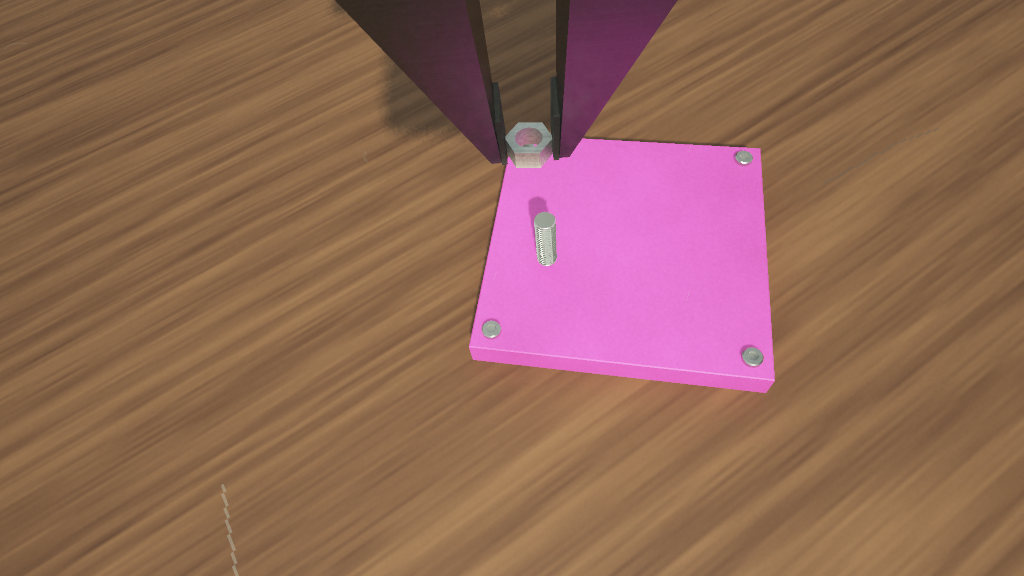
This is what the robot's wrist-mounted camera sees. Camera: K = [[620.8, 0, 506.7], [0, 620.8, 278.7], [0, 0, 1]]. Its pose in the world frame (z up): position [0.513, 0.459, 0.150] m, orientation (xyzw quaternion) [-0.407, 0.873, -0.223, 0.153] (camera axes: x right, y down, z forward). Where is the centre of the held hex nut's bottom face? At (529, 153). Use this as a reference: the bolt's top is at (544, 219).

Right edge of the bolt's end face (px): (555, 219)
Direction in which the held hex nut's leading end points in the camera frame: [0.09, 0.54, 0.84]
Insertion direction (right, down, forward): [0.09, 0.51, 0.85]
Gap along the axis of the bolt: 26 mm
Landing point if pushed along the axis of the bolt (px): (535, 220)
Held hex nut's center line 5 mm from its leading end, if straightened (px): (528, 138)
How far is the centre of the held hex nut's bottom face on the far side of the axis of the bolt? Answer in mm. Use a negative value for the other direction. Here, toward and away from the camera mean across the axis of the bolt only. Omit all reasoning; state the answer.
0
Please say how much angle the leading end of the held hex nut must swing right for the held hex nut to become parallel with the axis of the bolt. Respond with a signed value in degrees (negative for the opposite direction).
0
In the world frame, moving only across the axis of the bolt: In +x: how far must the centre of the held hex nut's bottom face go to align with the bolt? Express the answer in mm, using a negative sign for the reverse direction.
-2
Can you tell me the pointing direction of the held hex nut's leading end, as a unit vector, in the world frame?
[-0.03, 0.02, -1.00]
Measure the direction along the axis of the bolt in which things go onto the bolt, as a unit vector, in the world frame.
[0.00, 0.00, -1.00]
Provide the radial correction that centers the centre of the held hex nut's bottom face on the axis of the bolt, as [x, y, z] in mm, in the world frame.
[-1.6, -1.9, 0.0]
